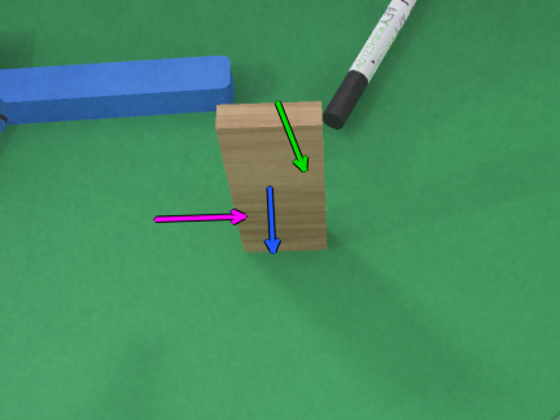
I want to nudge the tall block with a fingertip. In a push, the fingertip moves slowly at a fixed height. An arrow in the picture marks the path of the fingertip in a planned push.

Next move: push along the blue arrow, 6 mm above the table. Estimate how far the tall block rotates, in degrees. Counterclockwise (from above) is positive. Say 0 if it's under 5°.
56
